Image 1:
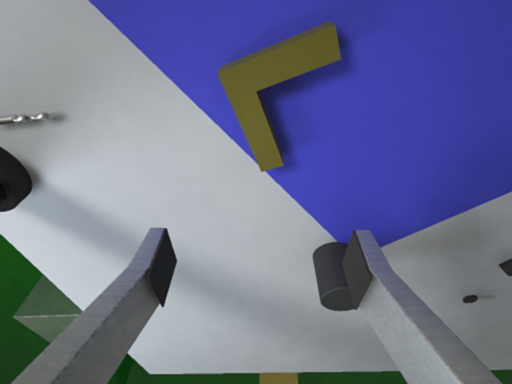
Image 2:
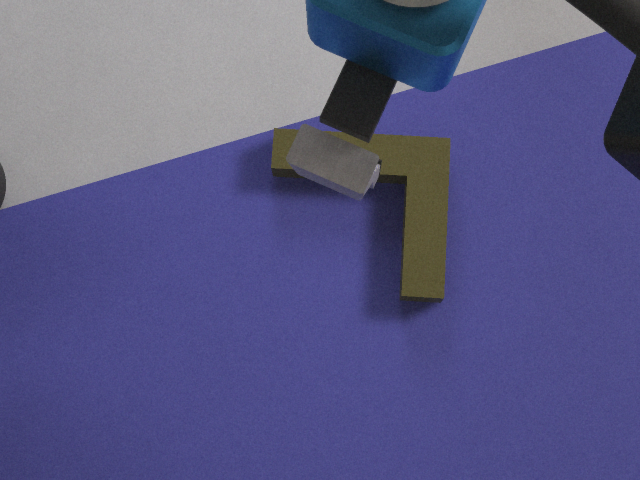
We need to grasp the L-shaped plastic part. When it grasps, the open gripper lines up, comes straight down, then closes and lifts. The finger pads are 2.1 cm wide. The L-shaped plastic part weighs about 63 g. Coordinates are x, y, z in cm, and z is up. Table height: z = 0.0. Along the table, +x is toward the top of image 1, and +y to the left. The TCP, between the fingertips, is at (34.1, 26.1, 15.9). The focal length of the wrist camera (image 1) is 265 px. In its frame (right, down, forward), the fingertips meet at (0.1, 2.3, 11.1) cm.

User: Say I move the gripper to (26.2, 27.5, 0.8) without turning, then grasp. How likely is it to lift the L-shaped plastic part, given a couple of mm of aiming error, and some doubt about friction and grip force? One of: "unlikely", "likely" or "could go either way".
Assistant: unlikely

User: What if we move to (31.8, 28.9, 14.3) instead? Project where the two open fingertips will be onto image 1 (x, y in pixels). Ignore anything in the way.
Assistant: (135, 248) and (275, 249)

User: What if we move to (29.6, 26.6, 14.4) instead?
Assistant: (187, 274) and (315, 276)
